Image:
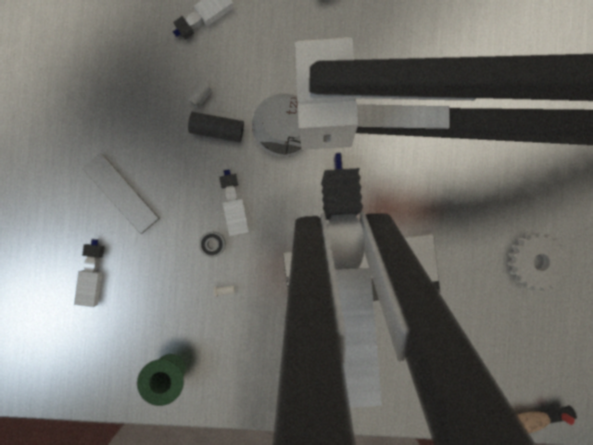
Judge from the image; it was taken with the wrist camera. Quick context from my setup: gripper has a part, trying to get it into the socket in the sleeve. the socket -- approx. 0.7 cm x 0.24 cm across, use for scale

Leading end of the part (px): (337, 155)
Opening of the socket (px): (327, 138)
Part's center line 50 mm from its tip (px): (352, 356)
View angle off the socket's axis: 72°
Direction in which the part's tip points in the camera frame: [-0.06, -0.99, 0.12]
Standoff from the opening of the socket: 7.9 mm
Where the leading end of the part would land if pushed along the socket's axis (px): (335, 125)
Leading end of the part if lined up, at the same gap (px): (328, 165)

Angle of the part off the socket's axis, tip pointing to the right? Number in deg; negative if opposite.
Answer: -1

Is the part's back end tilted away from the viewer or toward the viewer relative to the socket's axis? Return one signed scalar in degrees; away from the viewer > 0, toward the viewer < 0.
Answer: 0

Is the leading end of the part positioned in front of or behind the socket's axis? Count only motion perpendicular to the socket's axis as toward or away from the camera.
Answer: In front

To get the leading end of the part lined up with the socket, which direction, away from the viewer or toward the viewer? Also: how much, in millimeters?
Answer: Away, 9.9 mm
